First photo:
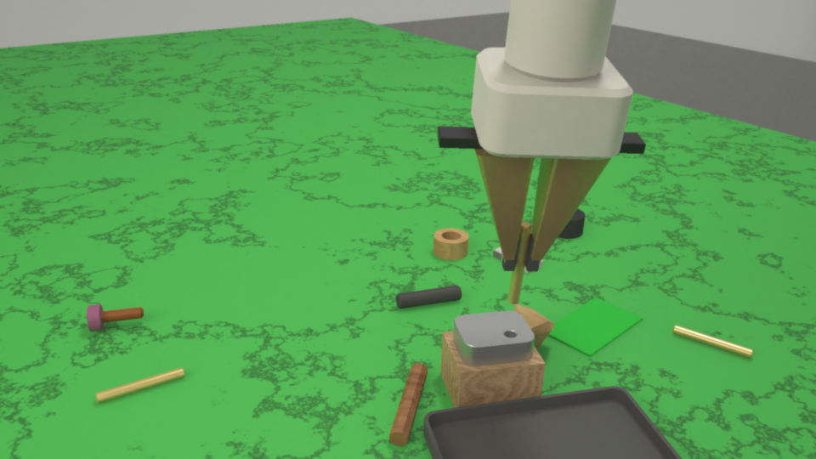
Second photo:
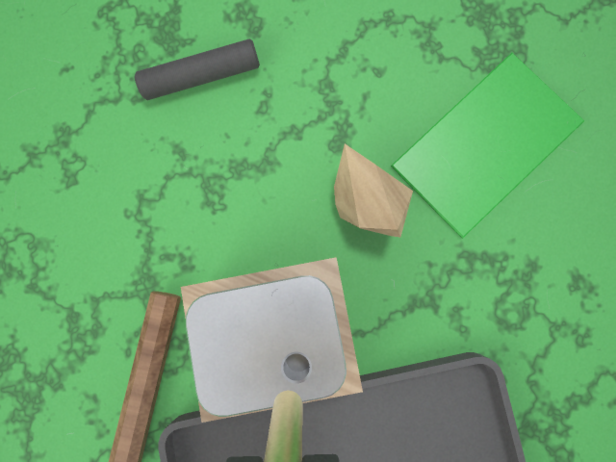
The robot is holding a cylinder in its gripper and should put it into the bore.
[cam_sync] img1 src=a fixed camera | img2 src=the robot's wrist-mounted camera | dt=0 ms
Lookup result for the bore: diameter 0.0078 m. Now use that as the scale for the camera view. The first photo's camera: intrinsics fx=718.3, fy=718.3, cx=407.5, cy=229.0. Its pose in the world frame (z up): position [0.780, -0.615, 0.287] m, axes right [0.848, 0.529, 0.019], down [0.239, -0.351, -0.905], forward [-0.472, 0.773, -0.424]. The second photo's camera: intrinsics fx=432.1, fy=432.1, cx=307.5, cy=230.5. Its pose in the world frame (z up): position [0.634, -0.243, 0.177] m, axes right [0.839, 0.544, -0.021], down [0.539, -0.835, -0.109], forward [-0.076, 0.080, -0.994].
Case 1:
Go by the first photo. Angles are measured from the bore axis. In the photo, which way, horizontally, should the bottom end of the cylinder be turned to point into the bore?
Right
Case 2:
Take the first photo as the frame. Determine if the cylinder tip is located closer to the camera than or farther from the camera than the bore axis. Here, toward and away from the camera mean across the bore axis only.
closer
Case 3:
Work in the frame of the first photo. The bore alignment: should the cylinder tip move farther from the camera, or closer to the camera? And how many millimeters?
farther, 3.5 mm
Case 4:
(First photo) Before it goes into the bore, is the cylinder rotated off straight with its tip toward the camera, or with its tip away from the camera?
It's rotated with its tip away from the camera.
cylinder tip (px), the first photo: [513, 301]
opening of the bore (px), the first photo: [510, 333]
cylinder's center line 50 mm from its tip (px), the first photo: [524, 229]
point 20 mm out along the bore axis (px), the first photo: [513, 305]
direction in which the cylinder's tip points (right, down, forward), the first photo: [-0.05, 0.85, 0.53]
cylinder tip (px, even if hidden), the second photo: [288, 403]
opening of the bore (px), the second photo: [296, 367]
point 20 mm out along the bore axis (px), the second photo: [292, 384]
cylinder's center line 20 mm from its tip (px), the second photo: [284, 447]
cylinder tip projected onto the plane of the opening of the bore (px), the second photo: [293, 379]
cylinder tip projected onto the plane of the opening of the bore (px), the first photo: [509, 336]
